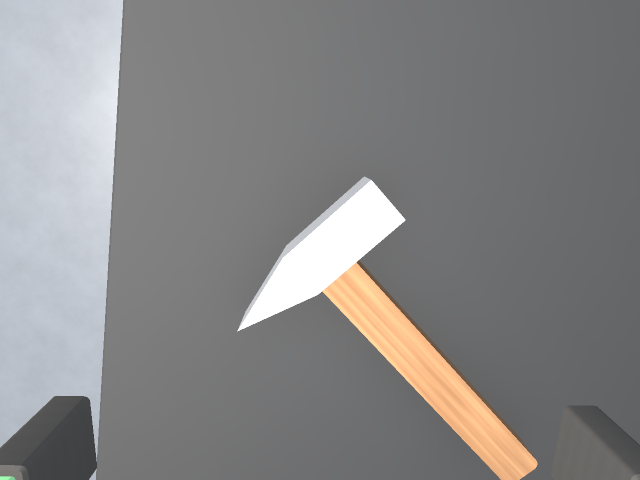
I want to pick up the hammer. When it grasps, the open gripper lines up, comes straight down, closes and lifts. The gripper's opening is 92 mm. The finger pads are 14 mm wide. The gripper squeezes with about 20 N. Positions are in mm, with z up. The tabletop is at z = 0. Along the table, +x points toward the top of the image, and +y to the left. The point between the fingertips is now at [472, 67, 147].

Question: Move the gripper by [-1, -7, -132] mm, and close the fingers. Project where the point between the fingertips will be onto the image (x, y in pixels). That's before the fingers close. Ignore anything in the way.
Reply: [332, 260]

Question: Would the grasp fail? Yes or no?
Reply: No

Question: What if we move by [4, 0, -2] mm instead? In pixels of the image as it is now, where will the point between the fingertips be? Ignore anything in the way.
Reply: [328, 412]

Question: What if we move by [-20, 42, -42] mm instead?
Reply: [187, 398]

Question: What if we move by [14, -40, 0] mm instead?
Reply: [537, 372]

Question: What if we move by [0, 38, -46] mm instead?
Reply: [203, 332]

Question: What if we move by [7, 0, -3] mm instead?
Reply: [328, 396]
